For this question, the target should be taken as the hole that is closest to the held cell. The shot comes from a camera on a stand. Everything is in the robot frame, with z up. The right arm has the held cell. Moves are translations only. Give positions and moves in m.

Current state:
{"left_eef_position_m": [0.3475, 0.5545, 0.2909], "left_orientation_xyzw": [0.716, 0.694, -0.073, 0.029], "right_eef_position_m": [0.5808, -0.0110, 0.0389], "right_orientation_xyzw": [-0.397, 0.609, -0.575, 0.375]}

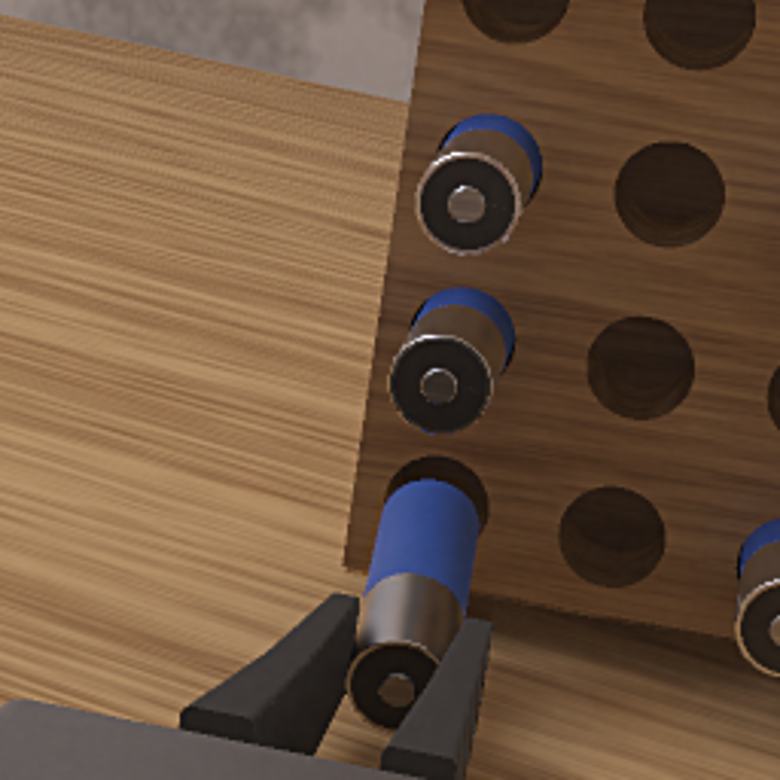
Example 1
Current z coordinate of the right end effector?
0.0389 m
